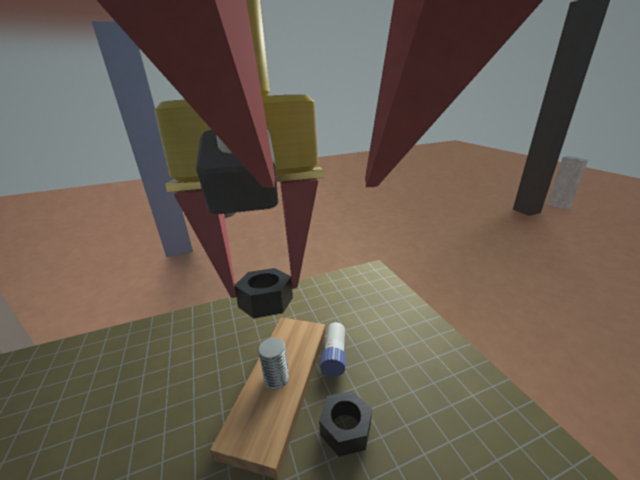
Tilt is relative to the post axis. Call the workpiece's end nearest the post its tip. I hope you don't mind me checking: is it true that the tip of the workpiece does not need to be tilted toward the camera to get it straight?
Yes
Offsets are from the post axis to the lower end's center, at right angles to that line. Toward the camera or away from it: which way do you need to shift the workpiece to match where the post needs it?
Toward
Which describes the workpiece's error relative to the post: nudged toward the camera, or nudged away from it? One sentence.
It's nudged away from the camera.
